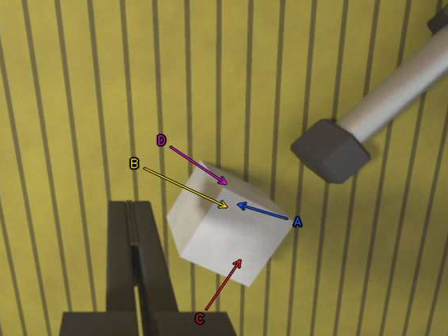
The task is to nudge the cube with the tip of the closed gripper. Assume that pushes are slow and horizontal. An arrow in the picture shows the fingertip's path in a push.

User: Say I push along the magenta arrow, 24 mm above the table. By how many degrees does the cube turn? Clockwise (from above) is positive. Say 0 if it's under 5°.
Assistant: 29
